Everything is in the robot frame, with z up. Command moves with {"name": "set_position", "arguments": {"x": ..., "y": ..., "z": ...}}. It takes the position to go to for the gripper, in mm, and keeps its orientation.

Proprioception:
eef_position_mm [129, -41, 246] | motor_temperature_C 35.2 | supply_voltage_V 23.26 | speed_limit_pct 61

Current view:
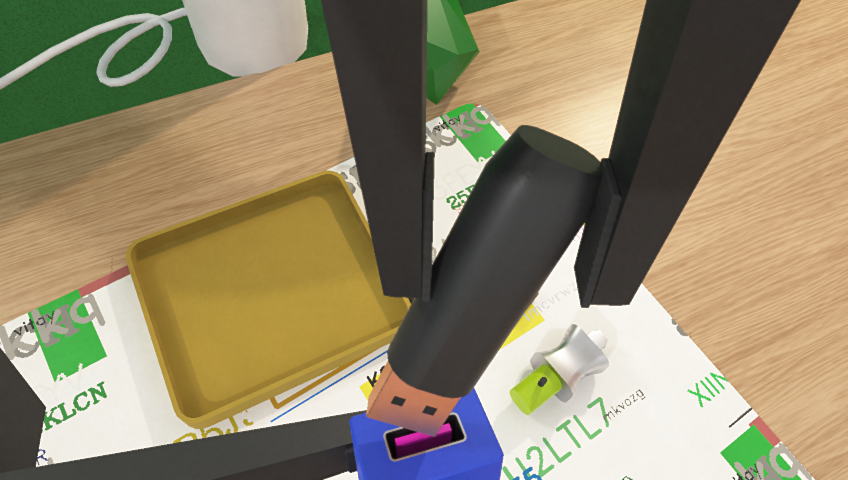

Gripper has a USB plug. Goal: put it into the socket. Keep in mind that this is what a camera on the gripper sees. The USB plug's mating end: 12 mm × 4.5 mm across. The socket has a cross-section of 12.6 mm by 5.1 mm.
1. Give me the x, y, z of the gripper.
[129, -41, 246]
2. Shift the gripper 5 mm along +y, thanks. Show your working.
Now at [129, -41, 246]
Move by [0, 5, 0]
x: 129 + 0 = 129
y: -41 + 5 = -36
z: 246 + 0 = 246
Final answer: {"name": "set_position", "arguments": {"x": 129, "y": -36, "z": 246}}
